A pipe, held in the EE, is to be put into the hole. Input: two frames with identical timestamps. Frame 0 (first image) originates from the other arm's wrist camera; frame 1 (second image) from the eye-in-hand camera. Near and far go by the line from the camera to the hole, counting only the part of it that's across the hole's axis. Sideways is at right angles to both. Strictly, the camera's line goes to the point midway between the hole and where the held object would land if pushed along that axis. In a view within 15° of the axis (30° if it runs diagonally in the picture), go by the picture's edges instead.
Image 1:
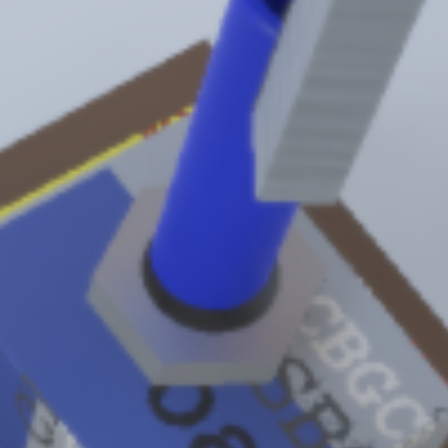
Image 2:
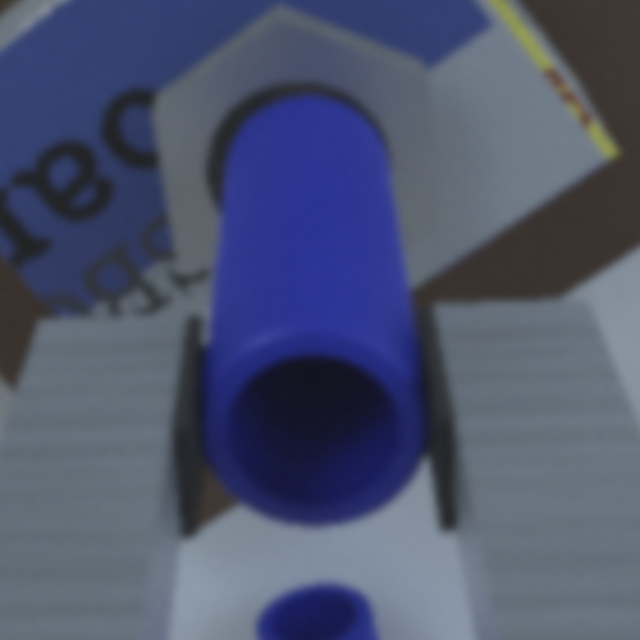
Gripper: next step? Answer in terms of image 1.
It's lined up and straight, so guide it straight in.

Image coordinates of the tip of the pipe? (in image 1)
[211, 256]

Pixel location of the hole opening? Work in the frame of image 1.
[210, 272]

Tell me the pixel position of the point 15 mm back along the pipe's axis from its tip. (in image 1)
[234, 193]

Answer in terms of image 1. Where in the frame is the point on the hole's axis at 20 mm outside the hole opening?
[241, 188]

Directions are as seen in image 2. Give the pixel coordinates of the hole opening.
[298, 170]

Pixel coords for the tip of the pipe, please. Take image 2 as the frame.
[307, 174]

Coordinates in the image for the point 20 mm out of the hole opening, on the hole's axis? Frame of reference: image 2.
[298, 240]

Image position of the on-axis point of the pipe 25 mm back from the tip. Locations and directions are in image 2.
[309, 266]

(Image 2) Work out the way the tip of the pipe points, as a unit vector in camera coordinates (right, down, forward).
[0.08, -0.36, 0.93]

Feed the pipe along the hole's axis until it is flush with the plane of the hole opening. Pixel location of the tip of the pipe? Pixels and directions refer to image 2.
[307, 166]

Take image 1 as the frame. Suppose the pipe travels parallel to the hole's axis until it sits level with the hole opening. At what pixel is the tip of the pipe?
[207, 266]
